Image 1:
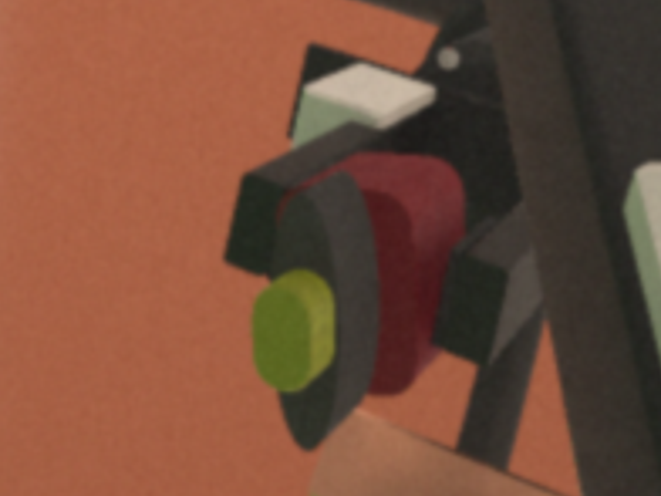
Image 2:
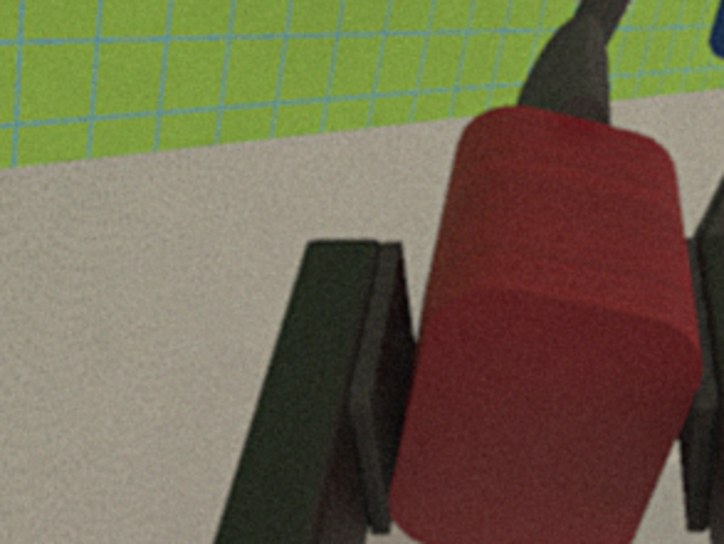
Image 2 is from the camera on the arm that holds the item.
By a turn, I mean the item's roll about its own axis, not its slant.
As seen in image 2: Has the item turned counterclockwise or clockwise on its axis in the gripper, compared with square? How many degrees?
15 degrees clockwise
